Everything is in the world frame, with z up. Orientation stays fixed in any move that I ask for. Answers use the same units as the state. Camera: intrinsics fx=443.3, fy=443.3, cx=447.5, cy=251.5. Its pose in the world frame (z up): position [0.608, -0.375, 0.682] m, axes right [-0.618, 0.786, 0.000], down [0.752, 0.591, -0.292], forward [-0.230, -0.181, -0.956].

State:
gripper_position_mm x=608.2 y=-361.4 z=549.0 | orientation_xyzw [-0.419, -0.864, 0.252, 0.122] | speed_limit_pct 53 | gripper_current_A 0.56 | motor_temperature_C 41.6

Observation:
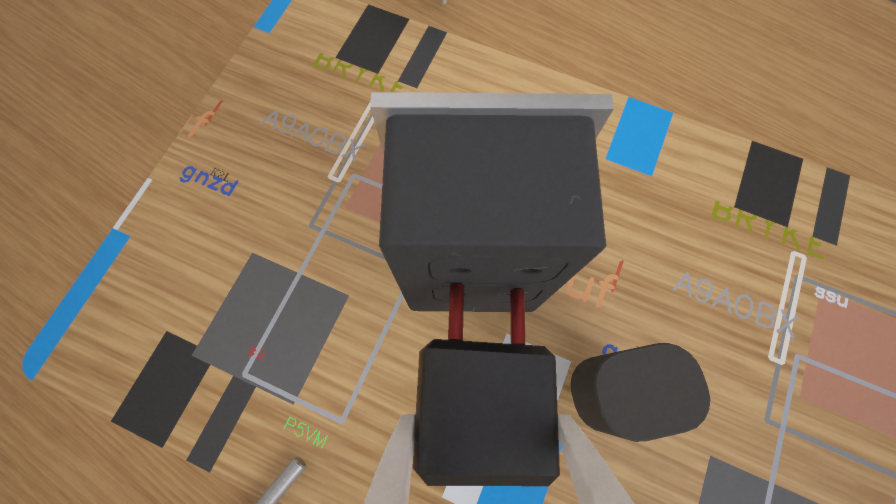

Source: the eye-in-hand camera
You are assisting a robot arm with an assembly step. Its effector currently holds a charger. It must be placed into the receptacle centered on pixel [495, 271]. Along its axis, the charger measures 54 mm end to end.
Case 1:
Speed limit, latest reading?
53%
